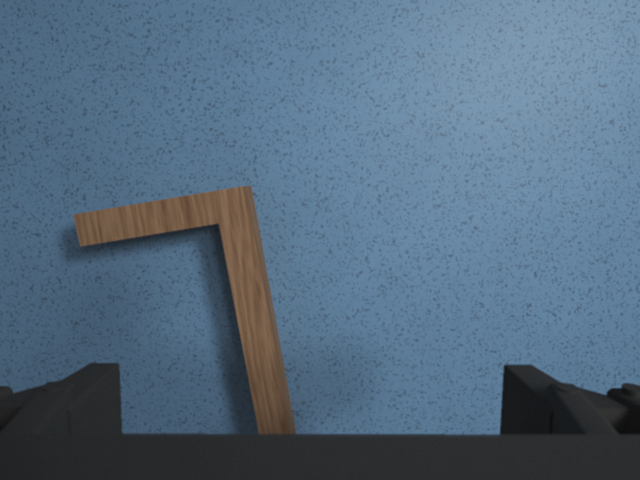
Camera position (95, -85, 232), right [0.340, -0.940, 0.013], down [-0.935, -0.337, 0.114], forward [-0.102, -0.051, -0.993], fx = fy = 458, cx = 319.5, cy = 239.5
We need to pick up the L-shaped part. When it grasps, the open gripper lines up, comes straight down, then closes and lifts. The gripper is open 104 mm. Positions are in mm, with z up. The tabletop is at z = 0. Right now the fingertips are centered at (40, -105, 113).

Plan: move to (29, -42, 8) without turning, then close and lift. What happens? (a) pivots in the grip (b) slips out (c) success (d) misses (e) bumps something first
c
